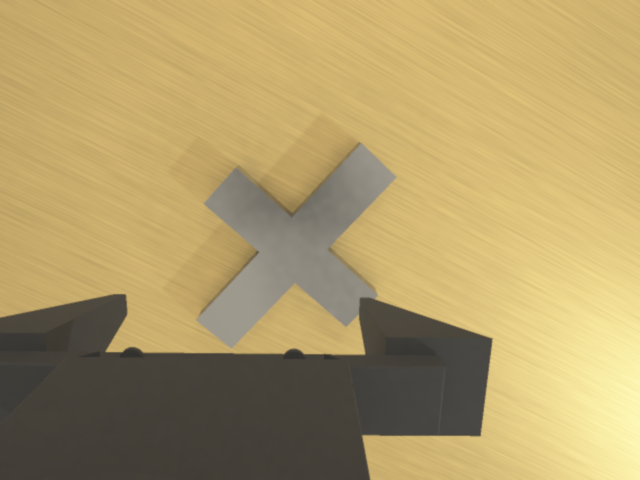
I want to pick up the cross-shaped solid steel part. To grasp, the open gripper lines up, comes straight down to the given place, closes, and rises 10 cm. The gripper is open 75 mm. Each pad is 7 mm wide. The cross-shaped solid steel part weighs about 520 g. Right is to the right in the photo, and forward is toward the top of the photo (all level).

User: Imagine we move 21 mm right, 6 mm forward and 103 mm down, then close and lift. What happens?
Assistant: A finger hits the cross-shaped solid steel part on the way in.
